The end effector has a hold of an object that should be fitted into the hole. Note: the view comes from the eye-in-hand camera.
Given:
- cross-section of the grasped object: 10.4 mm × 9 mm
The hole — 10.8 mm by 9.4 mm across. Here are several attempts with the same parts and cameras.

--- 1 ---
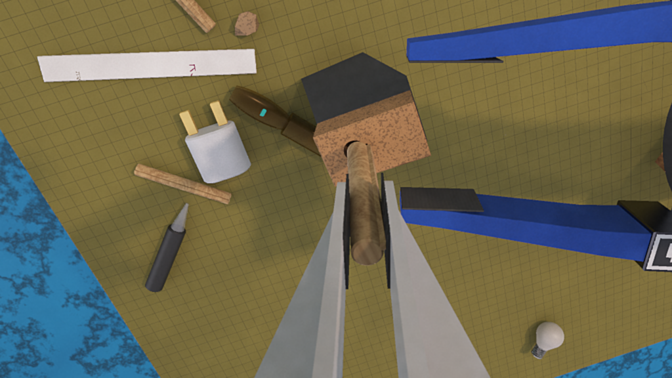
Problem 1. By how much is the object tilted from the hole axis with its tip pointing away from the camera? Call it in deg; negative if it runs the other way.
0
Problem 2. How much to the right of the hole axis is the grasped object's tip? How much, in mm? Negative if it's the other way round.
1
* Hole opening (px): x=354, y=150
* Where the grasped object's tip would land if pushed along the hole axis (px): x=357, y=149
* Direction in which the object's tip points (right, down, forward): [0.00, -0.46, 0.89]
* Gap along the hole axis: 2 mm

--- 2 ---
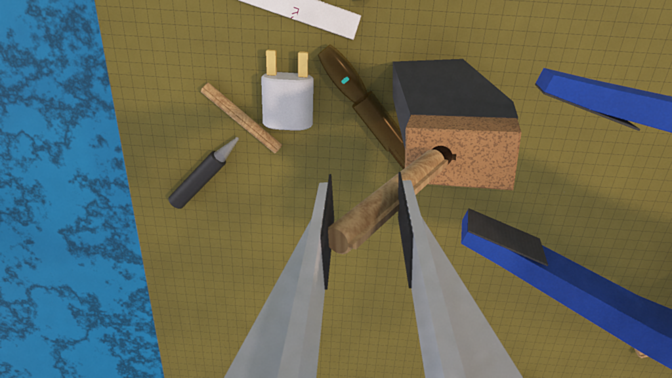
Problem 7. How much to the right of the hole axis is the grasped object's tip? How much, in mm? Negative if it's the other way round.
-2
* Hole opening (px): x=440, y=156
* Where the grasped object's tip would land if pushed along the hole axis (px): x=434, y=156
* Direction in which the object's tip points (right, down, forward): [0.55, -0.37, 0.75]
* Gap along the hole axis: 3 mm

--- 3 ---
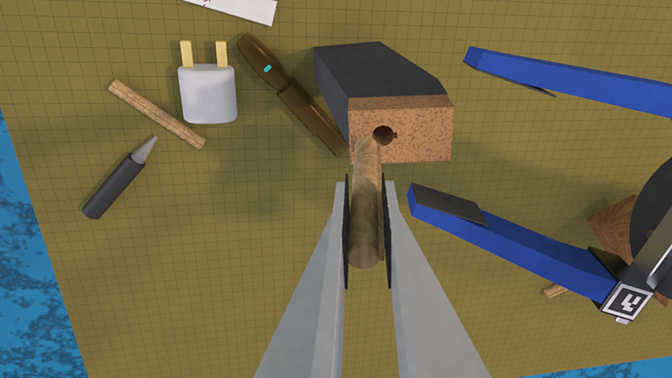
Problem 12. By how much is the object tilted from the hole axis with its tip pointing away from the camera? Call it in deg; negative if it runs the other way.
-3
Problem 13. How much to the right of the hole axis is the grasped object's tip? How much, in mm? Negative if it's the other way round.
-7
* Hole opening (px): x=383, y=135
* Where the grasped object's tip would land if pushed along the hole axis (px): x=365, y=139
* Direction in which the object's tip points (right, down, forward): [0.06, -0.52, 0.85]
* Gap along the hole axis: 7 mm

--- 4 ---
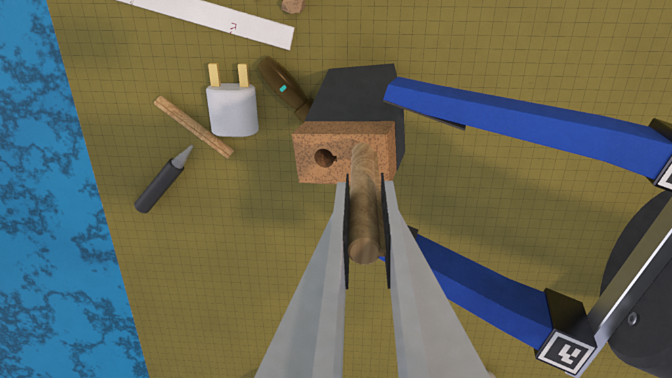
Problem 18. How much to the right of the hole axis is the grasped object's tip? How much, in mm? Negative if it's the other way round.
20
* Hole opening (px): x=324, y=158
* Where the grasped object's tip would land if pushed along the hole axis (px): x=366, y=145
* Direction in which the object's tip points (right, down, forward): [0.04, -0.45, 0.89]
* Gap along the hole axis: 8 mm
